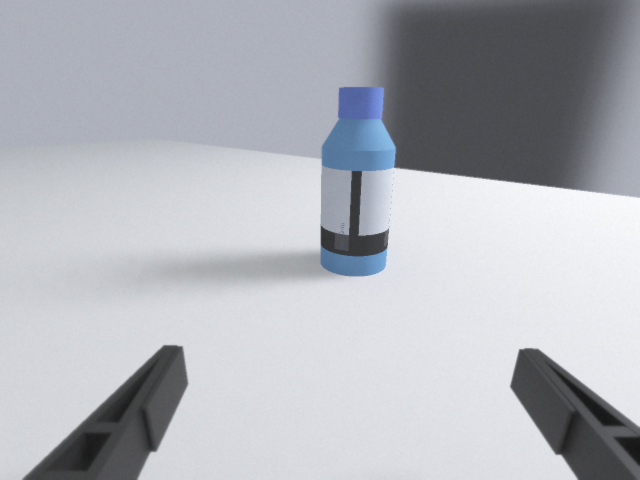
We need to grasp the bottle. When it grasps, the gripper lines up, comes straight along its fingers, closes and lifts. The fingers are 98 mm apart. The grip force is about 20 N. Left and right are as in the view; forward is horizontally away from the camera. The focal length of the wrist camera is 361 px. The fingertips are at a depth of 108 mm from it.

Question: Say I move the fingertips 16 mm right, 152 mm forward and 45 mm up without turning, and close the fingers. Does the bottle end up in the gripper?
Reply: Yes.

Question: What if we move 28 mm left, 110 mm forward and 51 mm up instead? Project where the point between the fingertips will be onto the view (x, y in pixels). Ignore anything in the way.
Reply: (286, 148)

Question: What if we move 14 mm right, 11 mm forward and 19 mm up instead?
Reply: (395, 292)
